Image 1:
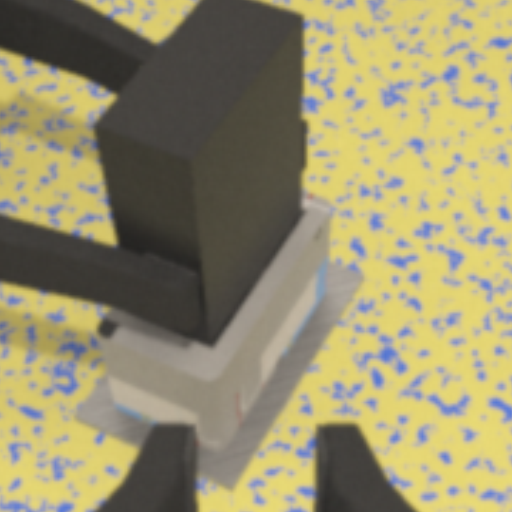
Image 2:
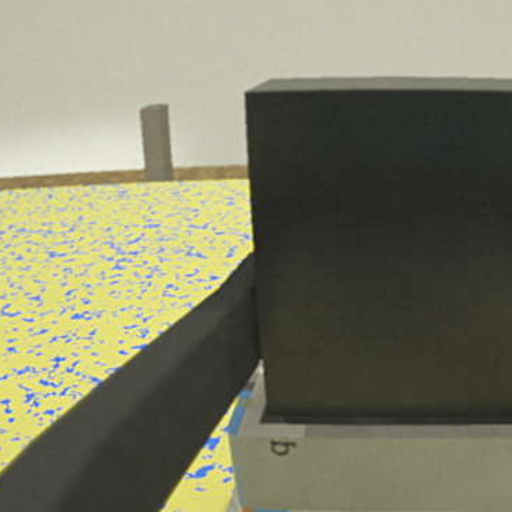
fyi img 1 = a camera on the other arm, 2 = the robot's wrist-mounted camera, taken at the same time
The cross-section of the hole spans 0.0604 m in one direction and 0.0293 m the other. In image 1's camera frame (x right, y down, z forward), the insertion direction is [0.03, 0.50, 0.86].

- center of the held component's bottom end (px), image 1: [218, 259]
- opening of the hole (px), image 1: [219, 260]
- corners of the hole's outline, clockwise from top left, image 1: [225, 179], [308, 210], [213, 349], [125, 313]
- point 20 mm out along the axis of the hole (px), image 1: [215, 212]
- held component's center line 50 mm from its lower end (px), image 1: [207, 128]
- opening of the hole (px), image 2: [398, 391]
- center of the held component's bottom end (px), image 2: [401, 387]
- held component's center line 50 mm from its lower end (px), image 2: [401, 173]
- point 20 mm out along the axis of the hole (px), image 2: [398, 312]
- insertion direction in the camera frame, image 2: [0.00, 0.93, 0.37]
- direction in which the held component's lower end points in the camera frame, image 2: [0.00, 0.93, 0.37]
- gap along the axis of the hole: 1 mm
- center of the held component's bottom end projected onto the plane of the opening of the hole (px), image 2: [401, 391]
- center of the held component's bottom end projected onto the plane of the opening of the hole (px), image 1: [218, 261]

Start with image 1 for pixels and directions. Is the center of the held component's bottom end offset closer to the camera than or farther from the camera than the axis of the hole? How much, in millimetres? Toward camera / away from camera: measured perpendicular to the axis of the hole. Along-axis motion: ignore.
closer, 1 mm

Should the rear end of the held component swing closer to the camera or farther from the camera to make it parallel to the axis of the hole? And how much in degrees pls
0°

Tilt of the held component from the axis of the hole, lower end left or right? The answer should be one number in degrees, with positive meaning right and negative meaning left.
0

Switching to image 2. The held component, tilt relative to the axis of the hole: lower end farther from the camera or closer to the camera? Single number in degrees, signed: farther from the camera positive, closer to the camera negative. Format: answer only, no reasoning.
0
